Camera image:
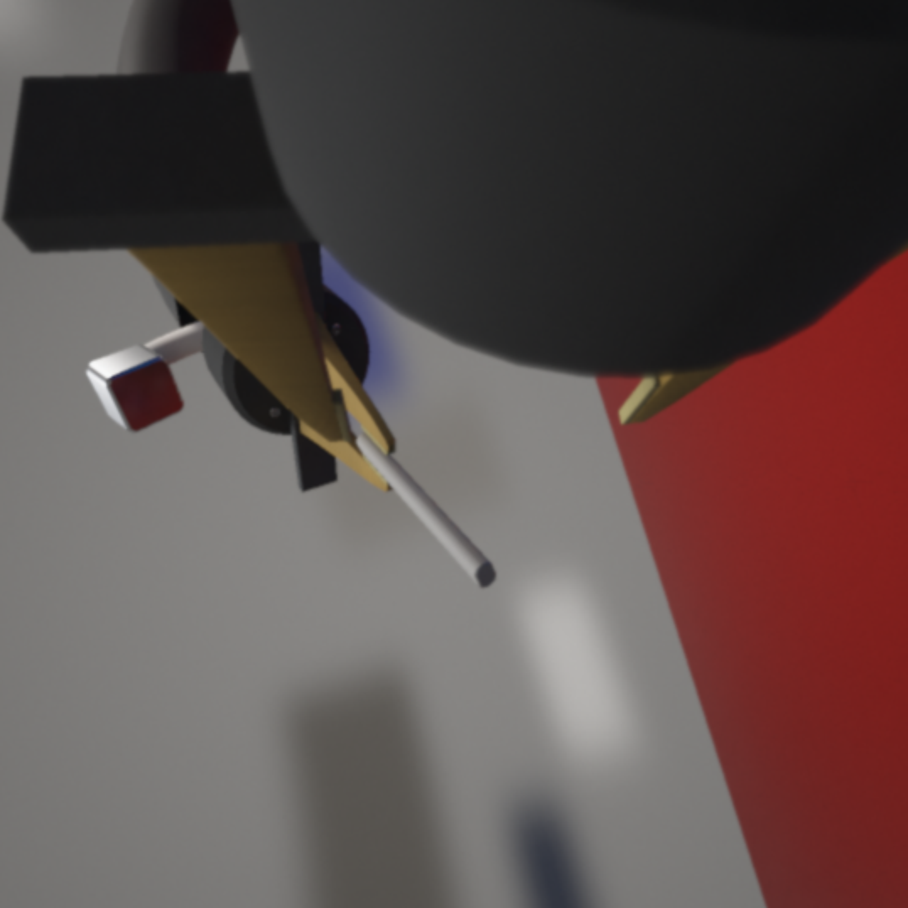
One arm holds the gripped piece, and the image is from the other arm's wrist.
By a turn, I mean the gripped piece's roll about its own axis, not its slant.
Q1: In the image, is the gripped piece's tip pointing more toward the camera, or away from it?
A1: toward
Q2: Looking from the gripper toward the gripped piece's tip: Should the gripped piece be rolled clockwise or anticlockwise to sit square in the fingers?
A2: anticlockwise
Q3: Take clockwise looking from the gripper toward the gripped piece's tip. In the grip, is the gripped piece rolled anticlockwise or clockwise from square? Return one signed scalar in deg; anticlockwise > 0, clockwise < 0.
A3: -23.6
